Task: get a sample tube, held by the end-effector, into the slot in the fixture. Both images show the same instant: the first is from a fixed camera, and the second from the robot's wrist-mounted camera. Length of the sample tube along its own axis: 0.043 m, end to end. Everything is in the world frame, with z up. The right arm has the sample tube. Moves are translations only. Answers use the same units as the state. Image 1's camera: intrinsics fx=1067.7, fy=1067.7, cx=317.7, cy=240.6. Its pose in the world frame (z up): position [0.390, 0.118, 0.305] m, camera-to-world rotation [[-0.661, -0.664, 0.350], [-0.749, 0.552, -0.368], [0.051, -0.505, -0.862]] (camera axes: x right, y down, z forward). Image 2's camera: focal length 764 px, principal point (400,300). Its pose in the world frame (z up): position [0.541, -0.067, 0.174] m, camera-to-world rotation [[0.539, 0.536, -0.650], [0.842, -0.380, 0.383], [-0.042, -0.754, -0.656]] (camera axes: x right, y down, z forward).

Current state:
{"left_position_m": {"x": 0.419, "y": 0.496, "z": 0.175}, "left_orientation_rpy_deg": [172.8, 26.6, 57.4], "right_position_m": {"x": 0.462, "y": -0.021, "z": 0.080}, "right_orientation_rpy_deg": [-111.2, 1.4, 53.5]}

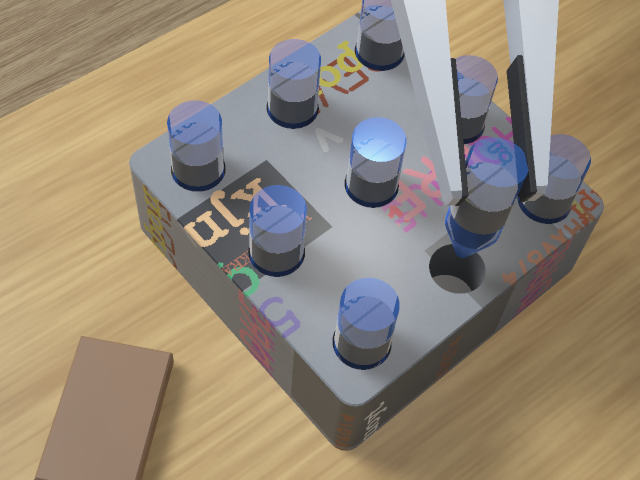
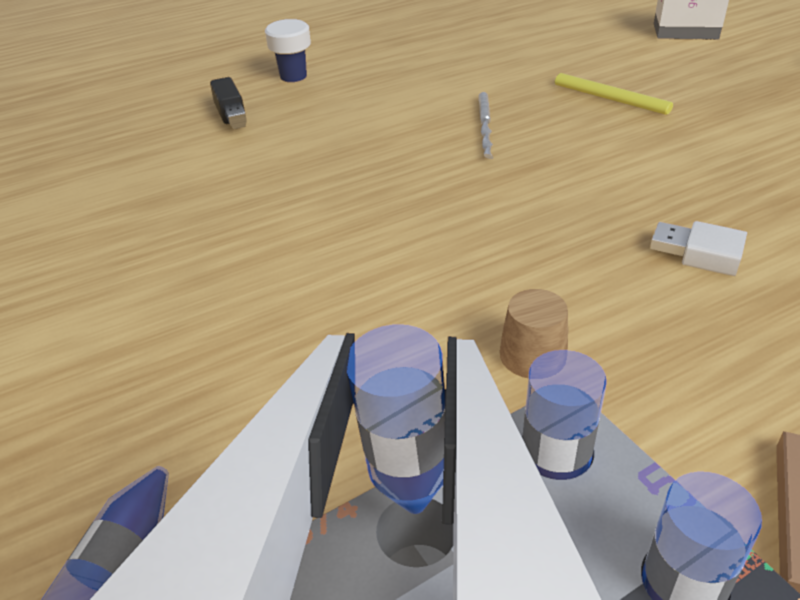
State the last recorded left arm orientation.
[172.8, 26.6, 57.4]
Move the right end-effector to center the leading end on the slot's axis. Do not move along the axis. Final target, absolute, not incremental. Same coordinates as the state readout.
{"x": 0.462, "y": -0.021, "z": 0.080}
